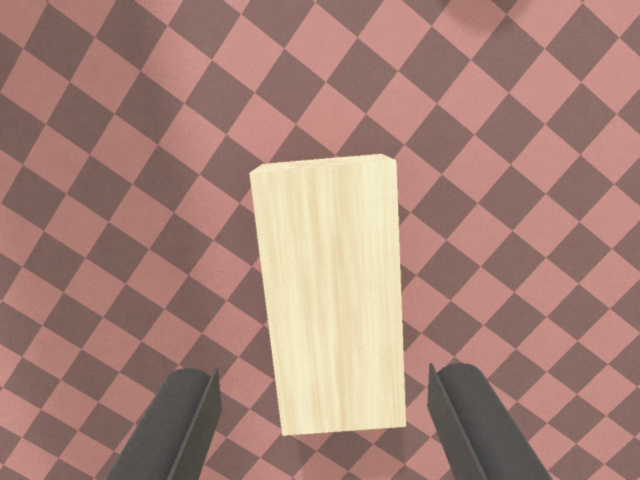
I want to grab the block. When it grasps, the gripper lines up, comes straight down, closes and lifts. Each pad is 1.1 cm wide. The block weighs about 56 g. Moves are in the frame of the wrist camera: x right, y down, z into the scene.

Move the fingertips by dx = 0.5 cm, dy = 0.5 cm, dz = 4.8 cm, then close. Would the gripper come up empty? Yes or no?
No
